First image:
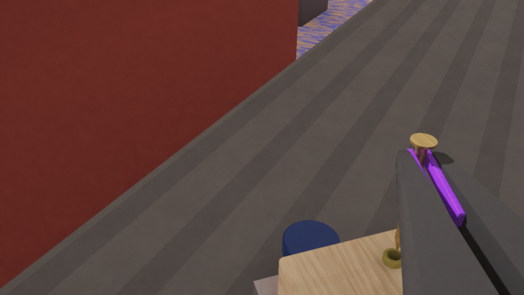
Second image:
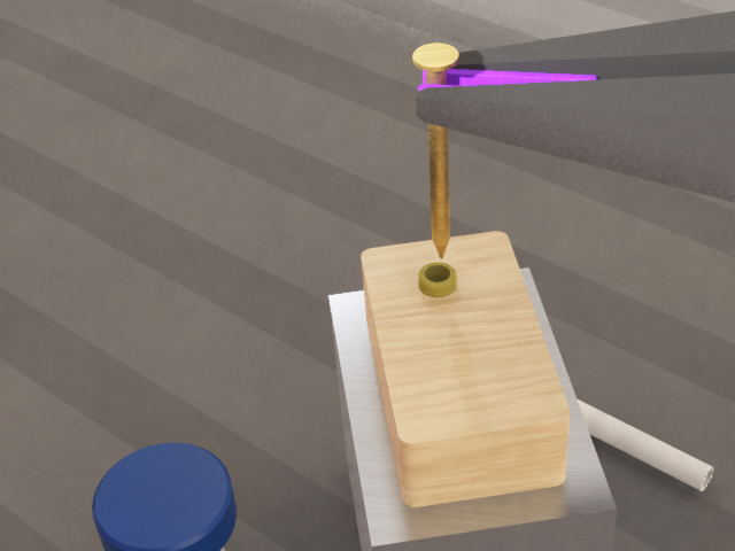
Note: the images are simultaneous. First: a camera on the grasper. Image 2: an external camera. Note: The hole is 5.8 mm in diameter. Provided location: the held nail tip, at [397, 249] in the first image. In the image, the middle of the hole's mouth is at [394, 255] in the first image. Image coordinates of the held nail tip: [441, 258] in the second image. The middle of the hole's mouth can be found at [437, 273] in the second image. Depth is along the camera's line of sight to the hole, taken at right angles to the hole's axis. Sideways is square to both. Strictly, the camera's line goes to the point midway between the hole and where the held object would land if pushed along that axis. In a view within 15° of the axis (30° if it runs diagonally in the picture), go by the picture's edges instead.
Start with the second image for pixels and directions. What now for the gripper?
Shift the held nail 1.0 mm left. Then guide it straight in.
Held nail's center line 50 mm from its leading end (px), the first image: [422, 145]
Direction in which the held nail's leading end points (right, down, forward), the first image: [-0.01, 0.83, 0.55]
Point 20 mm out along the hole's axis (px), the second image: [435, 203]
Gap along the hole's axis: 4.4 mm
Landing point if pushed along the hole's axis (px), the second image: [441, 273]
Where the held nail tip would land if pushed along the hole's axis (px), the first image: [395, 256]
